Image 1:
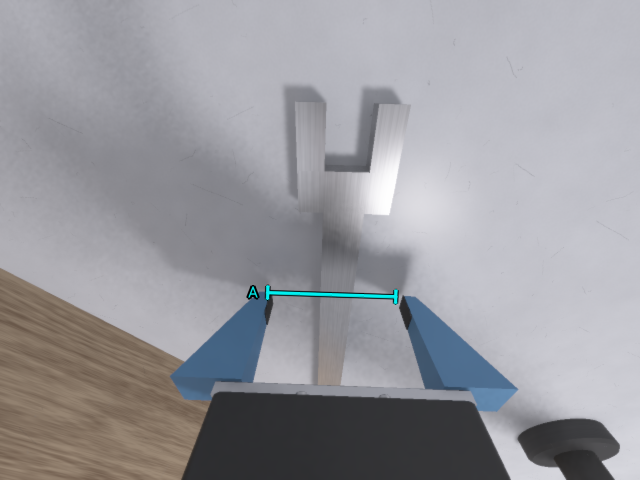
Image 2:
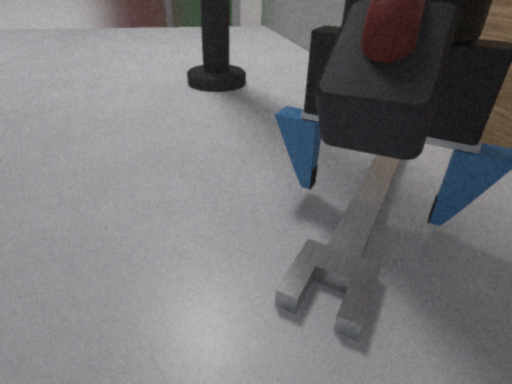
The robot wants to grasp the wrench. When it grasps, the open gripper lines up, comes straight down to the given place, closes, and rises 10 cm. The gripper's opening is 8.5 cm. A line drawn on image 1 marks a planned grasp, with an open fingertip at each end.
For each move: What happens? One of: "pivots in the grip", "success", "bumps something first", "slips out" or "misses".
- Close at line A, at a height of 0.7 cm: success
